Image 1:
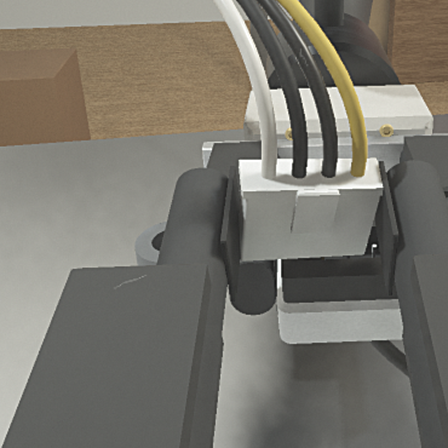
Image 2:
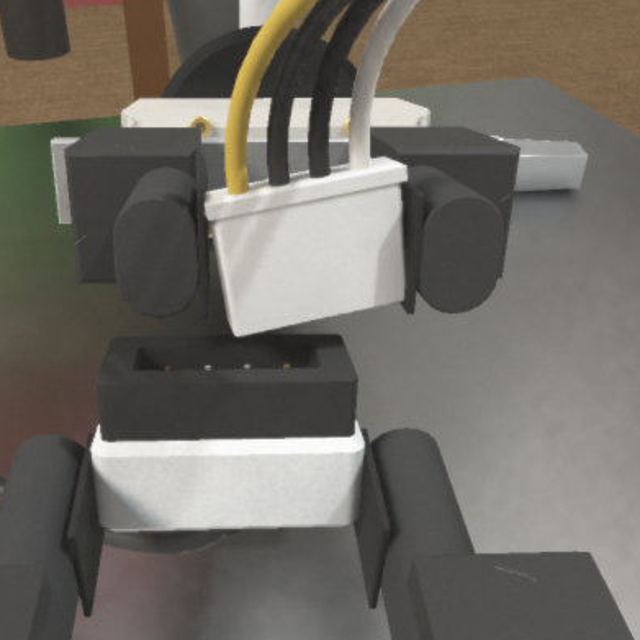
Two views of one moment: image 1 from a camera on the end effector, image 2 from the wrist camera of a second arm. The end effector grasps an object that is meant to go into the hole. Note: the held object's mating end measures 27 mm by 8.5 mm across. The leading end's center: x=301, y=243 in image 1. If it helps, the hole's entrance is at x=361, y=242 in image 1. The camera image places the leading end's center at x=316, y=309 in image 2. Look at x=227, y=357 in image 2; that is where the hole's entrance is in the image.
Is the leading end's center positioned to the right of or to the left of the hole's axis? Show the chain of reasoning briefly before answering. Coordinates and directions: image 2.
Leading end at x=316, y=309, hole at x=227, y=357
Gap along the axis ≈ 5.8 mm
Pushed straight in, it lands at x=315, y=344
Its miss has a component of 87.9 px to the right
Scale that way ≈ 6.49 px/mm
Offset = 87.9 / 6.49 = 13.5 mm
Answer: right

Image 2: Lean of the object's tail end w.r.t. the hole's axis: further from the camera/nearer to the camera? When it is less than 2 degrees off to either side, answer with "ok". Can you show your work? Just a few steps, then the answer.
If it were straight, the object would be seen about 71° from end-on
It's seen about 68° from end-on
Its tail end leans 71 - 68 = 3° nearer to the camera, so its leading end points further from the camera
Answer: nearer

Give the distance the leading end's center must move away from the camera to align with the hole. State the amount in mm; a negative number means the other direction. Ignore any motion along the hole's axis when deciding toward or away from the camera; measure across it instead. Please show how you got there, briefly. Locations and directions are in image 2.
Image 2: leading end at x=316, y=309, hole at x=227, y=357
Image 1: leading end at x=301, y=243, hole at x=361, y=242
Let g be the gap along the axis, d the offset away from image 2's camera, and s the offset to the right in image 2
s ≈ 13.5 mm
In image 2 it looks 7.1 mm out along the axis: 0.92 g + 0.39 d - 0.03 s = 7.1
In image 1 it looks -1.2 mm out along the axis: 0.65 g - 0.76 d - 0.06 s = -1.2
Solving: g = 5.8 mm, d = 5.5 mm
Answer: -5.5

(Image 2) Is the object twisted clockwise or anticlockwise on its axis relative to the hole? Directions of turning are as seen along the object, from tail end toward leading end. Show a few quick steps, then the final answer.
Across its leading end, its midline runs from x=231, y=328 to x=399, y=291
Matched to the hole, that would run from x=230, y=323 to x=403, y=295
So it's rolled about 9° anticlockwise
Answer: anticlockwise

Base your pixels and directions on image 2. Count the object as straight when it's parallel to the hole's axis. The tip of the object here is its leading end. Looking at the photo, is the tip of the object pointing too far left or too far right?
It's pointing too far right.

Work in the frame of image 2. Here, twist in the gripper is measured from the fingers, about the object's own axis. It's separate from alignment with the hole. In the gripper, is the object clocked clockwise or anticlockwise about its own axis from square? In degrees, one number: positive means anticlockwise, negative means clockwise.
9
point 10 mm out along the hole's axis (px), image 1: x=363, y=211
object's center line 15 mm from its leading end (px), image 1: x=310, y=192
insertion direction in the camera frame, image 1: [0.02, 0.80, 0.60]
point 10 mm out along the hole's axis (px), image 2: x=226, y=294
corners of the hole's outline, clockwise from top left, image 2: x=138, y=347, x=315, y=344, x=322, y=368, x=131, y=371
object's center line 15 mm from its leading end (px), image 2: x=304, y=215
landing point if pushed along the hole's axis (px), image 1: x=301, y=260
